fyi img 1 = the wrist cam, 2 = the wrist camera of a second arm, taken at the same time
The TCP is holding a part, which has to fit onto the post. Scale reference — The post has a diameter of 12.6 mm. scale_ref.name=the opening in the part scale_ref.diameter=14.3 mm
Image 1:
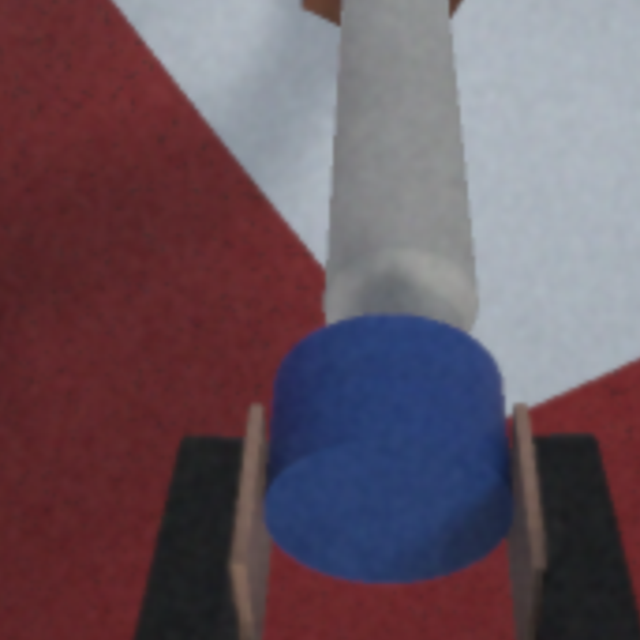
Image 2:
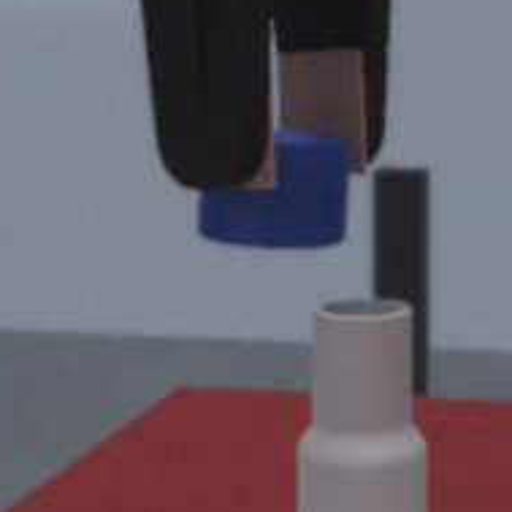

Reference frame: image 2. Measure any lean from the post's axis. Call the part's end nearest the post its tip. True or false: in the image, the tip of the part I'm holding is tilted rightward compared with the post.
False
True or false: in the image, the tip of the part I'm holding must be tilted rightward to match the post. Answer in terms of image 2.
True
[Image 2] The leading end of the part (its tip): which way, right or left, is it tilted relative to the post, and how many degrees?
Left, 3°
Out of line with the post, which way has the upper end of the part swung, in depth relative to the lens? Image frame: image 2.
Toward the lens
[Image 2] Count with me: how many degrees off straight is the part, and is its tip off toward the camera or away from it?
2 degrees, away from the camera.
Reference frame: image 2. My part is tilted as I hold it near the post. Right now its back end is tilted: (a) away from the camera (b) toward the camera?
b
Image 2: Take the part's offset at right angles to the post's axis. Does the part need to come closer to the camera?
Yes.
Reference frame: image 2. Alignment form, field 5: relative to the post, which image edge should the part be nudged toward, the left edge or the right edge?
Right edge
